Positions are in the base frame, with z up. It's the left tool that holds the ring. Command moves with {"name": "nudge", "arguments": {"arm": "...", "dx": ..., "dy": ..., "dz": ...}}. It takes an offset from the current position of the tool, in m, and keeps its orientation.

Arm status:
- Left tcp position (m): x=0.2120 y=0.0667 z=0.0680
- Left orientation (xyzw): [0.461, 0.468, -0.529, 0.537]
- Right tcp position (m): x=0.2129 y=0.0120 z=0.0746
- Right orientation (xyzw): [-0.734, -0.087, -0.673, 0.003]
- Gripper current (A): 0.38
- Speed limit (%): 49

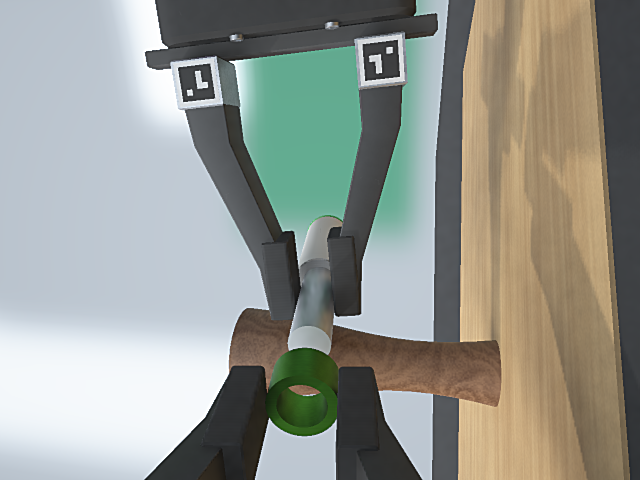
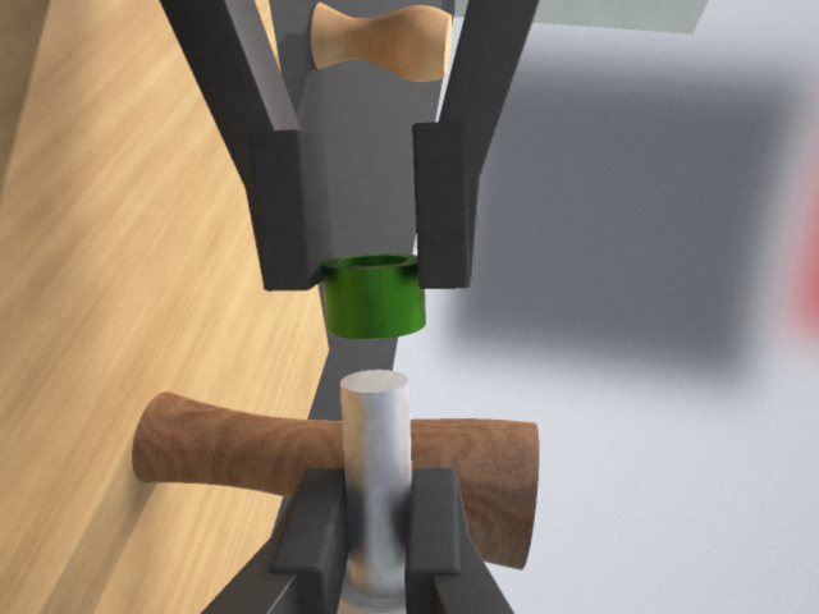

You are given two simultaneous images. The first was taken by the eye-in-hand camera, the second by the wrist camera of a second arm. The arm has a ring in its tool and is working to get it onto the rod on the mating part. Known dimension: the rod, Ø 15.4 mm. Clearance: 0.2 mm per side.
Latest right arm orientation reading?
[-0.734, -0.087, -0.673, 0.003]

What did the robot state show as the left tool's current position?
x=0.2120 y=0.0667 z=0.0680
